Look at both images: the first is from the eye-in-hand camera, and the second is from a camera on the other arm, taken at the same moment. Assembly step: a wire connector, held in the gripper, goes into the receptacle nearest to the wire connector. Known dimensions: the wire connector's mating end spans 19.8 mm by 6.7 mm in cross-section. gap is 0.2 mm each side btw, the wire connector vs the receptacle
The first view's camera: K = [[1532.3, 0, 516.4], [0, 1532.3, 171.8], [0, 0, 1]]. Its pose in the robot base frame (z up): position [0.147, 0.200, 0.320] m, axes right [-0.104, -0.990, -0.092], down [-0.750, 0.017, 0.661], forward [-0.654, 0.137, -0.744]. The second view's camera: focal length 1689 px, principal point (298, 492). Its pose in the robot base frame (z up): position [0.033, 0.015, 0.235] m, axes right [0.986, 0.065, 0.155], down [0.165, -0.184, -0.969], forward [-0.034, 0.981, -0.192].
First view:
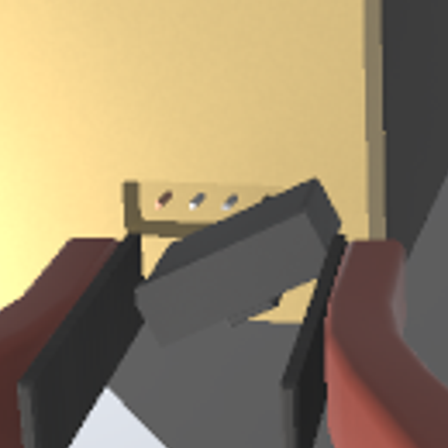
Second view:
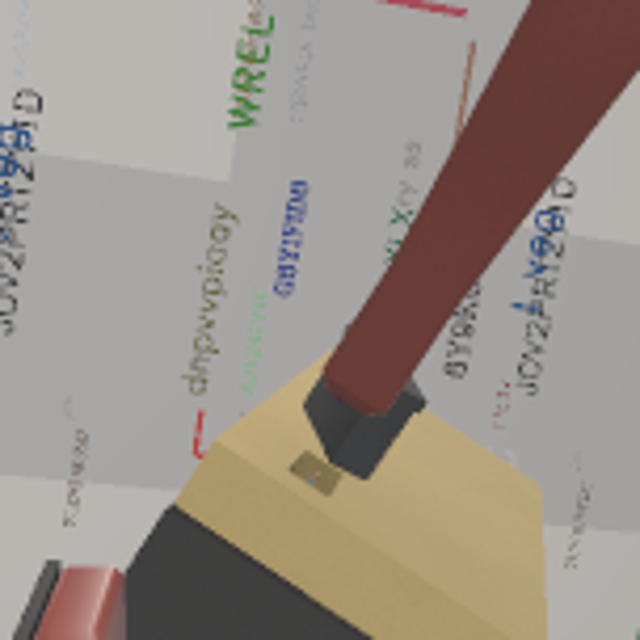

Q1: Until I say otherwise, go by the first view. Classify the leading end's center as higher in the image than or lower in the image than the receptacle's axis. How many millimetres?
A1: Lower, 0.4 mm
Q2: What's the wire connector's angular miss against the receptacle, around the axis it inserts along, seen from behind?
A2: 26 degrees counterclockwise
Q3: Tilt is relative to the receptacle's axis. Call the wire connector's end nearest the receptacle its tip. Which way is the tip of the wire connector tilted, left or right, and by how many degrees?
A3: Left, 5 degrees
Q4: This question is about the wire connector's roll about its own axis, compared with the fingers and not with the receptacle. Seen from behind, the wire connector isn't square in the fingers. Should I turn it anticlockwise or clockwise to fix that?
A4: clockwise
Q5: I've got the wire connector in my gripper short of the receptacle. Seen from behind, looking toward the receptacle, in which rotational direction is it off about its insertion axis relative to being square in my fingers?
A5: Counter-clockwise
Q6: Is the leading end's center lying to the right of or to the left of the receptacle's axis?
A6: Right
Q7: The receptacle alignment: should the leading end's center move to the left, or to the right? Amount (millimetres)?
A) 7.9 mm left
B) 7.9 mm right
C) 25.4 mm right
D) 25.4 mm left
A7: A
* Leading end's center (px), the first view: (255, 234)
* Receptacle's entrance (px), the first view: (205, 211)
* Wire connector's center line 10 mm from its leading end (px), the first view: (239, 266)
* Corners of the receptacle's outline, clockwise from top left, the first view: (121, 179), (286, 186), (288, 242), (125, 235)
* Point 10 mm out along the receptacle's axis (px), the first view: (179, 239)
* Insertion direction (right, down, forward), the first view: [0.10, -0.30, 0.95]
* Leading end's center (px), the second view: (333, 442)
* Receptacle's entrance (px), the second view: (316, 472)
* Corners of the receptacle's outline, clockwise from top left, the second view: (305, 449), (343, 475), (328, 497), (287, 470)
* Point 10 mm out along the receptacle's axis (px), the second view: (353, 417)
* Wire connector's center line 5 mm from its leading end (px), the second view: (351, 414)
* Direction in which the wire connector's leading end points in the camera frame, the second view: [-0.52, 0.80, 0.30]
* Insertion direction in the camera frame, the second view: [-0.54, 0.81, 0.22]
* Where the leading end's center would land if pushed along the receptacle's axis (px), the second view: (308, 480)
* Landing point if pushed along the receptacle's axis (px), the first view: (269, 216)
